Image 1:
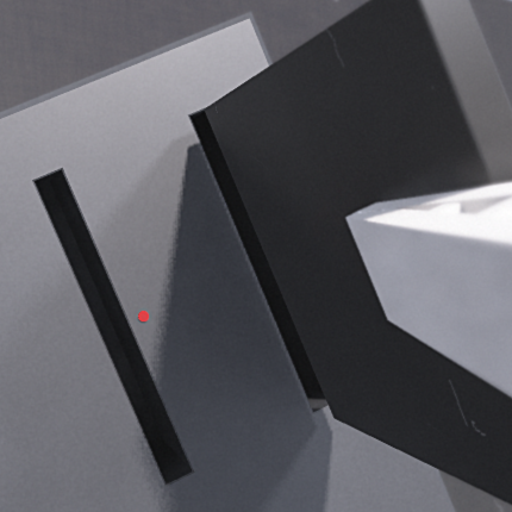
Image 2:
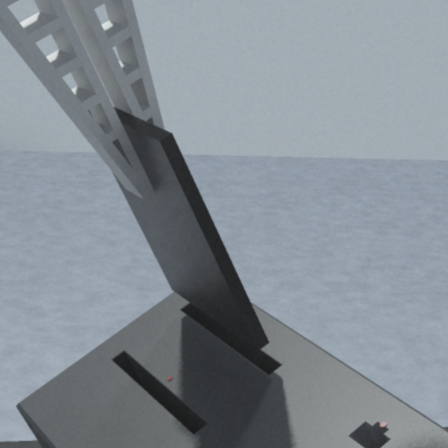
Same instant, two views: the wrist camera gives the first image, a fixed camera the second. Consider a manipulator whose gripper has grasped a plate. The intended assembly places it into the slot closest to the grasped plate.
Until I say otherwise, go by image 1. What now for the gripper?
It's lined up and straight, so guide it straight in.
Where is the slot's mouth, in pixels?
[265, 260]
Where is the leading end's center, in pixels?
[280, 260]
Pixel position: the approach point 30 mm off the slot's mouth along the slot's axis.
[319, 264]
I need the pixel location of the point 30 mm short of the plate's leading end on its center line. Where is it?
[341, 262]
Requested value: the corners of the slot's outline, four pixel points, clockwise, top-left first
[189, 115], [215, 104], [338, 400], [313, 412]
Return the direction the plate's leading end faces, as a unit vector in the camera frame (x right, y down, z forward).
[-0.18, 0.00, 0.98]
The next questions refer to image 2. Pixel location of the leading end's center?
[217, 315]
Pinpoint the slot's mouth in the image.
[227, 335]
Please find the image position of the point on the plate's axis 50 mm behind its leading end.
[162, 202]
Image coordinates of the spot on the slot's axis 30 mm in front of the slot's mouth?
[196, 271]
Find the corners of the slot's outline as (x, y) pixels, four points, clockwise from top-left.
[180, 309], [191, 301], [281, 364], [269, 374]
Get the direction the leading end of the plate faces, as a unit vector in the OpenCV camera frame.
[0.33, 0.82, 0.47]
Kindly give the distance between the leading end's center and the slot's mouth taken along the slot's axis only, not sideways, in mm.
9.6 mm
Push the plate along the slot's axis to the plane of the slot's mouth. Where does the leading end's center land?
[227, 335]
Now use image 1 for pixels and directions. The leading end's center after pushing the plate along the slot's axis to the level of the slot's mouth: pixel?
[265, 259]
